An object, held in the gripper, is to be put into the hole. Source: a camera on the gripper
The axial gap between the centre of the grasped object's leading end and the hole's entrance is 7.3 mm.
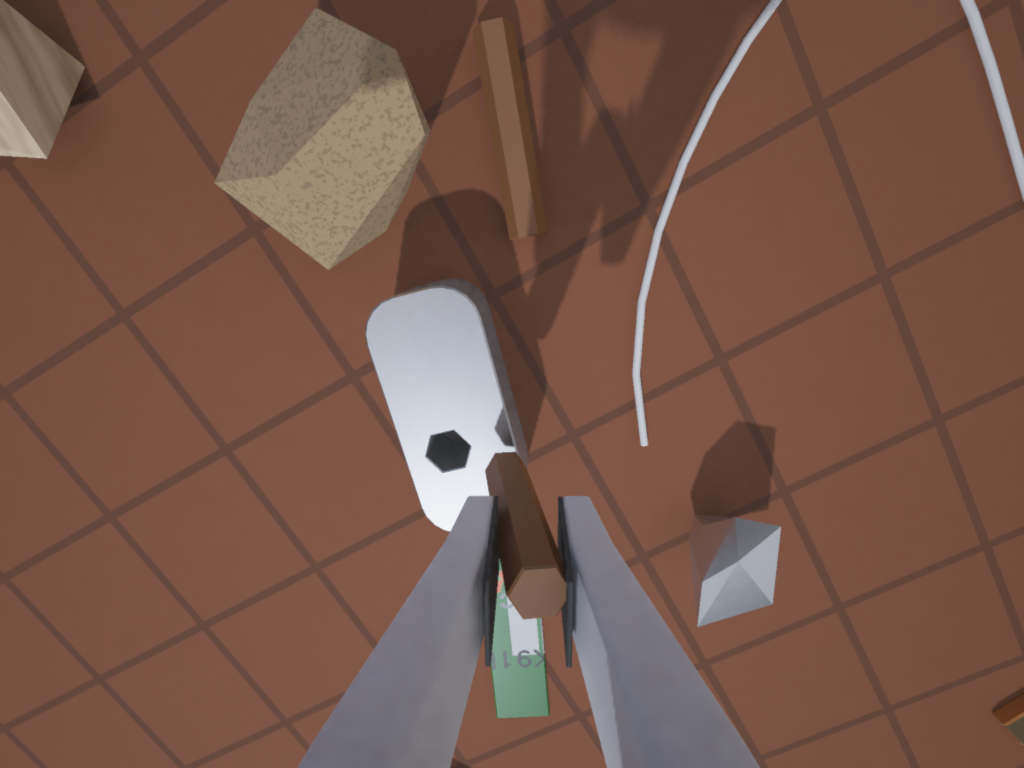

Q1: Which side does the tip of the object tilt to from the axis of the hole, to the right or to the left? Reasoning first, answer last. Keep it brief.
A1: Tip at x=505, y=468
50 mm back along its center line: x=538, y=587
If it were straight, that would be at x=492, y=604
The difference has a component of 40.8 px to the right
At about 6.37 px/mm, that's 40.8 / 6.37 = 6.4 mm
Its tail end leans asin(6.4 / 50) = 7° that way, so its tip points to the left
Final answer: Left

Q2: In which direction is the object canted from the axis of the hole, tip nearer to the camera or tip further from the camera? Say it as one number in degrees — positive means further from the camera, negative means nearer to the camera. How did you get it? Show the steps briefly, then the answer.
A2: Tip at x=505, y=468
50 mm back along its center line: x=538, y=587
If it were straight, that would be at x=492, y=604
The difference has a component of 23.9 px nearer to the camera
At about 5.49 px/mm, that's 23.9 / 5.49 = 4.4 mm
Its tail end leans asin(4.4 / 50) = 5° that way, so its tip points further from the camera
Final answer: 5

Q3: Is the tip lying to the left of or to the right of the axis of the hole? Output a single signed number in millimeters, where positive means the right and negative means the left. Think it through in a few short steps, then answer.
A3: Tip at x=505, y=468, hole at x=448, y=451
Gap along the axis ≈ 7.3 mm
Pushed straight in, it lands at x=506, y=456
Its miss has a component of 58.2 px to the right
Scale that way ≈ 3.79 px/mm
Offset = 58.2 / 3.79 = 15.4 mm
Final answer: 15.4

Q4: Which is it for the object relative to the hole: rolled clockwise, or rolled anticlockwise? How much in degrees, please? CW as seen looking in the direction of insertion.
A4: 14° clockwise

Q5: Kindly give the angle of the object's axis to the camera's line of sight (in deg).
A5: 22

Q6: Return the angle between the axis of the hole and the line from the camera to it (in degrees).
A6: 25

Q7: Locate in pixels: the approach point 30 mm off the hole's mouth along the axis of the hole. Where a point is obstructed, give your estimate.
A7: x=426, y=508

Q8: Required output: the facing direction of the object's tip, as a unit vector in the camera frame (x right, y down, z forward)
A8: [-0.12, -0.21, 0.97]

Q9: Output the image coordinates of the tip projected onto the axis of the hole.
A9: x=443, y=463
